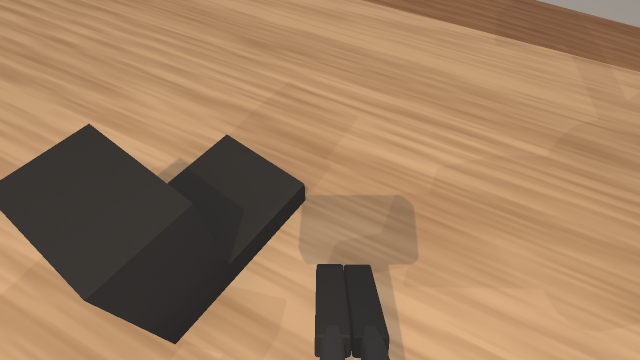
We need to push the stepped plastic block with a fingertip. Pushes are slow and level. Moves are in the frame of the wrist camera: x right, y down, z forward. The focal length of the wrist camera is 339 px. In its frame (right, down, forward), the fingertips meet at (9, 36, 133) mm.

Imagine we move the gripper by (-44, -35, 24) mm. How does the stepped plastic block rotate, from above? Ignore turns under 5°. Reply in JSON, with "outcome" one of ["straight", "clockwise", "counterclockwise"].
{"outcome": "counterclockwise"}
